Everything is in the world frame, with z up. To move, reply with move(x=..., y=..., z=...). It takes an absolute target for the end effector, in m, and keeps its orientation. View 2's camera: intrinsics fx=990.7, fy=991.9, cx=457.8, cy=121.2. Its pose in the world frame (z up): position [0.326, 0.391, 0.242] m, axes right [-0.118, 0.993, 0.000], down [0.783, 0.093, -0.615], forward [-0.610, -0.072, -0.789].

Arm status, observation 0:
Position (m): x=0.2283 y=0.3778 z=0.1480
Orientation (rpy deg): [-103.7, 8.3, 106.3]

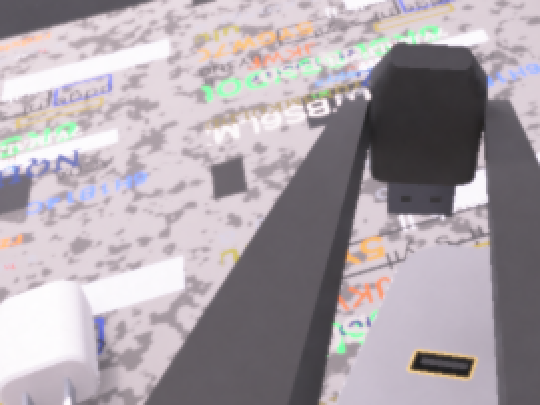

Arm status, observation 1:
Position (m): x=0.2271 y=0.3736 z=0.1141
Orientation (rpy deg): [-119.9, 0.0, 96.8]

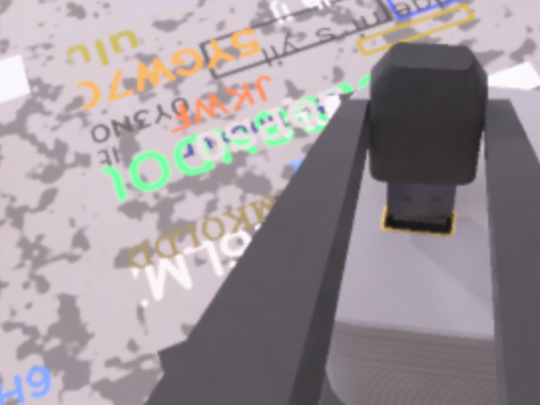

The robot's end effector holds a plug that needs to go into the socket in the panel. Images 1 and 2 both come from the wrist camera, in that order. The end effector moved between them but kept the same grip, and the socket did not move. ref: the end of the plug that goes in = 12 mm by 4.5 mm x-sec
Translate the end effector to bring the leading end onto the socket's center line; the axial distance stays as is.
move(x=0.2287, y=0.3736, z=0.1141)
